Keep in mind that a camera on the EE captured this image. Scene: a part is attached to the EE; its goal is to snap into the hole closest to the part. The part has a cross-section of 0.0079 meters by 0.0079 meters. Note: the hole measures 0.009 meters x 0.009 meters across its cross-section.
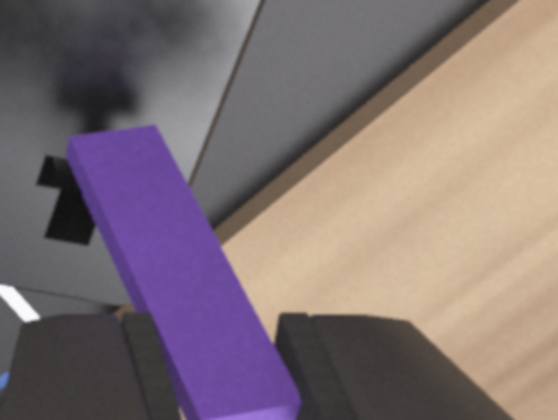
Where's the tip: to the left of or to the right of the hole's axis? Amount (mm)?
right, 3.1 mm

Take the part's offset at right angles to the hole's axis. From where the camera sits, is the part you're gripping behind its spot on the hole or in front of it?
In front

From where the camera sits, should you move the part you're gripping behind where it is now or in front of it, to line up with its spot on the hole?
Behind

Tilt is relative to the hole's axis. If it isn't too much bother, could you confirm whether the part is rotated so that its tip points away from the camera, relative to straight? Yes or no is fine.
No

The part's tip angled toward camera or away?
toward

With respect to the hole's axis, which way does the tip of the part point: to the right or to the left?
left

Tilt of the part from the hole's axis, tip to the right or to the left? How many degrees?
left, 9 deg

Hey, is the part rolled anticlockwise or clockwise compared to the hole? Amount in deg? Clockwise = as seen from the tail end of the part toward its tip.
anticlockwise, 12 deg

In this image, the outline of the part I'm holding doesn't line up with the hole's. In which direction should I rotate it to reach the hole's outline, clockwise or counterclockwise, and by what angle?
Clockwise, 12°.
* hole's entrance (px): [79, 203]
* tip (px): [106, 162]
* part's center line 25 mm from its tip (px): [219, 395]
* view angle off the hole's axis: 36 deg
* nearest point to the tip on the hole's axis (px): [83, 220]
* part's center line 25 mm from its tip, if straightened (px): [154, 353]
